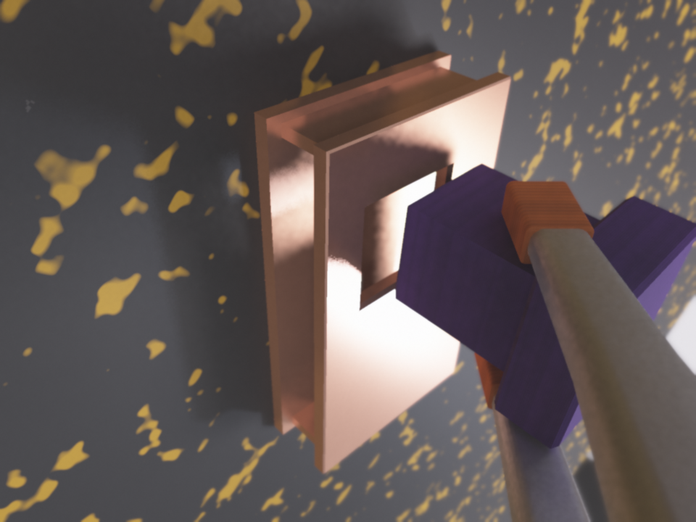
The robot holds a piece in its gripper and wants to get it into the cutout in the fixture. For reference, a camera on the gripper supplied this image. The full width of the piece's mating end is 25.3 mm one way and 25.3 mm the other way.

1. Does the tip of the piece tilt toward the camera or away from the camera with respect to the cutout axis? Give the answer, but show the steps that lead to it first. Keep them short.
If it were straight, the piece would be seen about 61° from end-on
It's seen about 64° from end-on
Its rear end leans 64 - 61 = 3° away from the camera, so its tip points toward the camera
So: toward

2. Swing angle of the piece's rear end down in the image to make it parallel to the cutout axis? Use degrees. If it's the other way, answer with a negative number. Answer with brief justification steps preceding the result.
Tip at [434, 228]
20 mm back along its center line: [509, 272]
If it were straight, that would be at [507, 271]
The difference has a component of 0.1 px down in the image
At about 4.86 px/mm, that's 0.1 / 4.86 = 0.0 mm
Its rear end leans asin(0.0 / 20) = 0° that way
So: 0

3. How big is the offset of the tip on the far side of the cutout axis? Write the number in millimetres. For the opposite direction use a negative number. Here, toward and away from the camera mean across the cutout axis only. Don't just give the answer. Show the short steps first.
Tip at [434, 228], cutout at [406, 237]
Gap along the axis ≈ 3.2 mm
Pushed straight in, it lands at [423, 222]
Its miss has a component of 7.0 px away from the camera
Scale that way ≈ 2.26 px/mm
Offset = 7.0 / 2.26 = 3.1 mm
So: 3.1

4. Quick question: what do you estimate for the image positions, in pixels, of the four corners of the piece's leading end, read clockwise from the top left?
[407, 205], [473, 167], [456, 247], [395, 289]

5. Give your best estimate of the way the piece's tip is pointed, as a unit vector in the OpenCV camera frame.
[-0.71, -0.48, 0.51]

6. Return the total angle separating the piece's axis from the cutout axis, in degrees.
3
